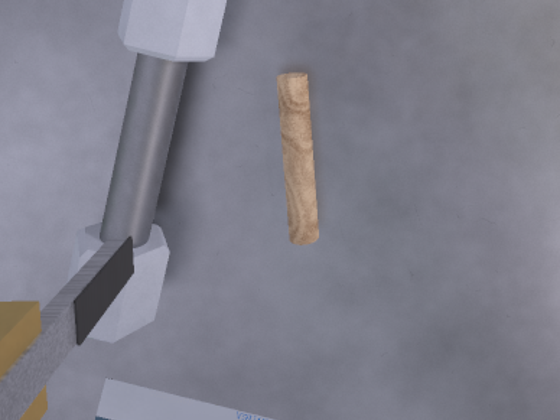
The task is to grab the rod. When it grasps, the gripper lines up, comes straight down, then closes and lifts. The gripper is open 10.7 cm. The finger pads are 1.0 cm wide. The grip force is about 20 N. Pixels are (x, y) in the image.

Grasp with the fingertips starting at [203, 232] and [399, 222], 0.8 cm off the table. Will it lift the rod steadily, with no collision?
Yes
